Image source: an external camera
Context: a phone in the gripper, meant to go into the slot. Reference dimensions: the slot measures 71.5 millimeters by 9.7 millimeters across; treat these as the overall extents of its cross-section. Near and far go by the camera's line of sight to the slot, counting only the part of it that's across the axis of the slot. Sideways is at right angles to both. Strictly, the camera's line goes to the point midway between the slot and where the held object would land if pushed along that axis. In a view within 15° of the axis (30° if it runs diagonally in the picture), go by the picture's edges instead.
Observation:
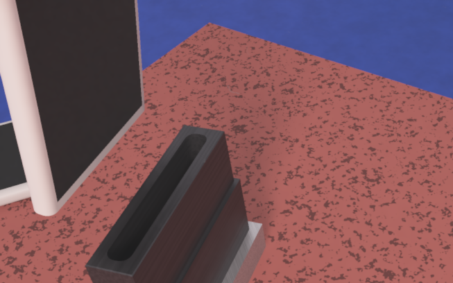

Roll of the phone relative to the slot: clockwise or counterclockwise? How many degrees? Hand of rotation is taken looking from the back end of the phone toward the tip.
Clockwise, 1°

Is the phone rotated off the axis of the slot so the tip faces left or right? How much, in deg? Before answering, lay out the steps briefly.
Tip at (94, 155)
50 mm back along its center line: (78, 47)
If it were straight, that would be at (52, 45)
The difference has a component of 24.2 px right
At about 3.04 px/mm, that's 24.2 / 3.04 = 8.0 mm
Its back end leans asin(8.0 / 50) = 9° that way, so its tip points left
Final answer: Left, 9°

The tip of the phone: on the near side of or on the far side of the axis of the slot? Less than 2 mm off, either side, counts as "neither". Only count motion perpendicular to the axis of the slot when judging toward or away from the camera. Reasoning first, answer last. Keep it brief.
Tip at (94, 155), slot at (160, 191)
Gap along the axis ≈ 8.8 mm
Pushed straight in, it lands at (100, 172)
Its miss has a component of 36.5 px to the far side
Scale that way ≈ 1.64 px/mm
Offset = 36.5 / 1.64 = 22.3 mm
Final answer: Far side

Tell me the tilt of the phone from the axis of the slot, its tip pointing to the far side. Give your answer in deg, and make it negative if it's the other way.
5

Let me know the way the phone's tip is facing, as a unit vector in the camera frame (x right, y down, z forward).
[-0.11, 0.70, 0.71]
